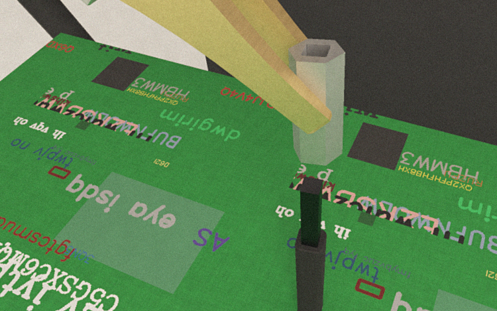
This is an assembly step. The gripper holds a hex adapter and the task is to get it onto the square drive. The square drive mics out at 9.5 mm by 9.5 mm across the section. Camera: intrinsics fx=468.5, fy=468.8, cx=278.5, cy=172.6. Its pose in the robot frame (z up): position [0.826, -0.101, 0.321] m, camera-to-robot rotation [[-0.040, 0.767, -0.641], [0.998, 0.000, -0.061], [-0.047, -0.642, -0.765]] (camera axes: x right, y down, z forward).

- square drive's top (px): [311, 185]
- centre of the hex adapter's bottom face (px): [317, 151]
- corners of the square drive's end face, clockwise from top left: [304, 176], [323, 179], [319, 194], [299, 191]
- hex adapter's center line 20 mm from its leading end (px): [317, 114]
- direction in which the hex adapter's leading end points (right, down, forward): [0.07, 0.76, 0.65]

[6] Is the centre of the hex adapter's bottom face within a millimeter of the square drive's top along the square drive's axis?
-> no
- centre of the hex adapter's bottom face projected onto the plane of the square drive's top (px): [316, 181]
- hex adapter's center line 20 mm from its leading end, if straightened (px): [318, 118]
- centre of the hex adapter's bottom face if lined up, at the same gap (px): [311, 155]

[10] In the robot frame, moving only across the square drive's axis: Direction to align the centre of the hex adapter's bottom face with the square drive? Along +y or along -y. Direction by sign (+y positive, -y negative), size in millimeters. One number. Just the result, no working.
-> -2.7

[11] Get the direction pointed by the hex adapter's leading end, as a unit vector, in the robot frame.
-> [0.16, 0.03, -0.99]

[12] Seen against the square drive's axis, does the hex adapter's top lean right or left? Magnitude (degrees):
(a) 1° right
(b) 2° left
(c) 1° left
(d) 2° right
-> b

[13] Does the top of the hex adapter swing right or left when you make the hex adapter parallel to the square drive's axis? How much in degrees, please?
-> 2° right

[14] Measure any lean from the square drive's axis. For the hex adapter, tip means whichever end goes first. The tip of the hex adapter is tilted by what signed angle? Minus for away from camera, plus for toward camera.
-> +9°

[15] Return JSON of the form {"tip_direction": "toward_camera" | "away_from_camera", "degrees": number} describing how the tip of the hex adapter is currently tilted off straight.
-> {"tip_direction": "toward_camera", "degrees": 9}

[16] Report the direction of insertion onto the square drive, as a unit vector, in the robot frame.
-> [0.00, 0.00, -1.00]

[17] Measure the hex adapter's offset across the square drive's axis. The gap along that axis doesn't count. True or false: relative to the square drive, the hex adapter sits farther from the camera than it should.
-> True
